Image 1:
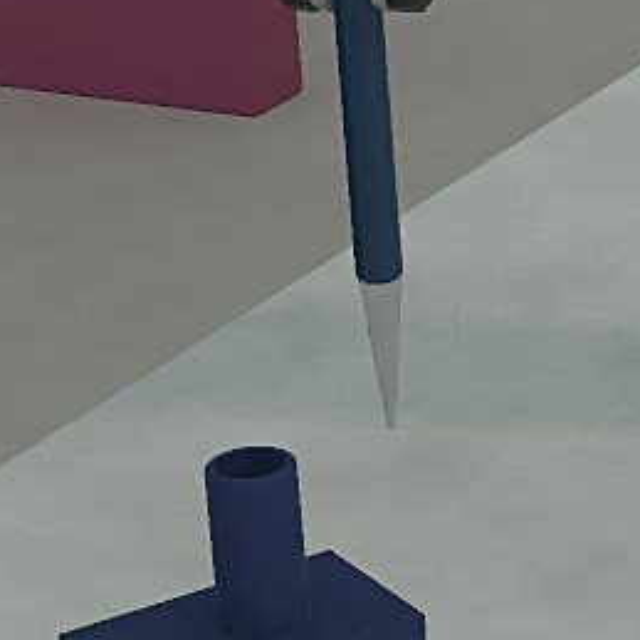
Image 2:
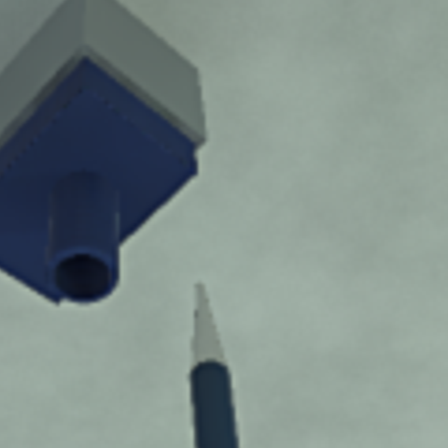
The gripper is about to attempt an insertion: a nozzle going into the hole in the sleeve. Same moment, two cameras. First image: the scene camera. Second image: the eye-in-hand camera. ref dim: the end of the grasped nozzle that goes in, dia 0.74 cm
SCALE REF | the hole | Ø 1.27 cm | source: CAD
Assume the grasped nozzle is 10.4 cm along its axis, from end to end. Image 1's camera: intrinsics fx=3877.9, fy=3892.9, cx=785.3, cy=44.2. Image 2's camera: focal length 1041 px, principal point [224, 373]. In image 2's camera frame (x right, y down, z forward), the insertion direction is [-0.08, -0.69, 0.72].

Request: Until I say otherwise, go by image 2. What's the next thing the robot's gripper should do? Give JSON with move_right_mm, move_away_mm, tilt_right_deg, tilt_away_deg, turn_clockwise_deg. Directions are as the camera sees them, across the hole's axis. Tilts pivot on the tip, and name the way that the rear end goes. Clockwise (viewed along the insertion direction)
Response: {"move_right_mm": -25.6, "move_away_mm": 2.7, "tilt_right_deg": 0, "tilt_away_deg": 0, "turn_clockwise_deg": 0}
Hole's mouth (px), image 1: [250, 463]
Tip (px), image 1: [391, 428]
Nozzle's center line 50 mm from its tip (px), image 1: [369, 154]
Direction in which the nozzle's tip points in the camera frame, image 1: [0.04, 0.95, 0.30]
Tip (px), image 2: [200, 283]
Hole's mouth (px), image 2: [82, 277]
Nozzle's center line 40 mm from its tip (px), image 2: [214, 417]
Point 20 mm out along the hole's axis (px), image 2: [81, 337]
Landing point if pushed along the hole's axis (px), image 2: [198, 263]
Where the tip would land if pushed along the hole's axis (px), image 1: [394, 464]

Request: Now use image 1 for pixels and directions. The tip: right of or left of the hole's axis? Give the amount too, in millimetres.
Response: Right, 24.8 mm

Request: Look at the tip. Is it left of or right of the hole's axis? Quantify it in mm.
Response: Right, 24.8 mm
